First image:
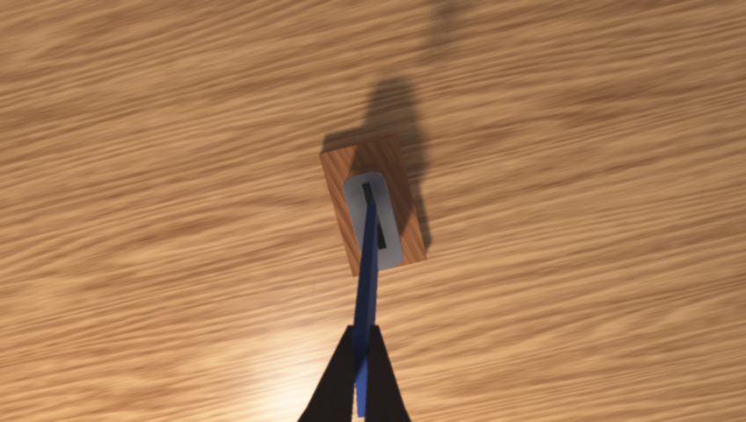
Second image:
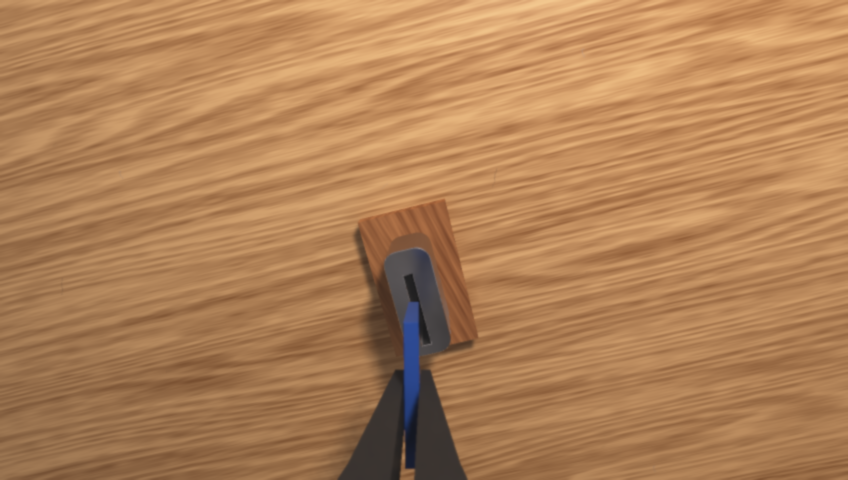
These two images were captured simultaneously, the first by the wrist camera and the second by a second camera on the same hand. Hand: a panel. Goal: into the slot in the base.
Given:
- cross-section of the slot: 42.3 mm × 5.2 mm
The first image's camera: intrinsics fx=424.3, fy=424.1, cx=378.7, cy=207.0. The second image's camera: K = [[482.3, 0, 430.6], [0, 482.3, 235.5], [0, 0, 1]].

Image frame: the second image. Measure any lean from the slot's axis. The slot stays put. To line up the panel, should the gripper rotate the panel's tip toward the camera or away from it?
Rotate the tip 17° toward the camera.
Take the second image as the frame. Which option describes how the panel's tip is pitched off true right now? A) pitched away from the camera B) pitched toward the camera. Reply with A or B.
A
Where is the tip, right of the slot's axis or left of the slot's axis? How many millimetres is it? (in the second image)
0.1 mm left
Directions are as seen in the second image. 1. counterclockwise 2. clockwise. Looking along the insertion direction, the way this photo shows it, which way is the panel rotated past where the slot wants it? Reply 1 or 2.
2
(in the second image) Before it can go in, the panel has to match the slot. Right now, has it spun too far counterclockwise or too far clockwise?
clockwise
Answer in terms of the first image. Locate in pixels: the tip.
(373, 239)
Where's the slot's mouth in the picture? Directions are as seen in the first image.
(374, 216)
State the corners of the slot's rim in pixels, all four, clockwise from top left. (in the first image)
(361, 184), (369, 182), (386, 247), (378, 249)
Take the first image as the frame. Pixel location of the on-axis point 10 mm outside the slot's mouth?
(373, 220)
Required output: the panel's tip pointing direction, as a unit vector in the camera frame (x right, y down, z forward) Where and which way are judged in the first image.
[0.03, -0.50, 0.86]
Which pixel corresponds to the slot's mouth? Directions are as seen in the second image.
(417, 310)
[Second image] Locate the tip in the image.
(414, 347)
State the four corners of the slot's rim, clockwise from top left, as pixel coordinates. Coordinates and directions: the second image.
(403, 276), (412, 273), (431, 343), (422, 345)
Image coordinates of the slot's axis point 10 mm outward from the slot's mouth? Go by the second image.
(416, 317)
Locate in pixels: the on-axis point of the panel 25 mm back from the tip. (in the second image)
(413, 357)
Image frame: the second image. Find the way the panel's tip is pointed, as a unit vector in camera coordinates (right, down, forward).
[-0.03, 0.06, 1.00]
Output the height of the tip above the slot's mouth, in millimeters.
45.4
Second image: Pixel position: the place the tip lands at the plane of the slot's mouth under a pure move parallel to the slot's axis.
(417, 310)
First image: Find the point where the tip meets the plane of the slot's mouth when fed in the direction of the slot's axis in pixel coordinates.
(374, 216)
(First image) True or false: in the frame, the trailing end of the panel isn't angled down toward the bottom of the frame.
False
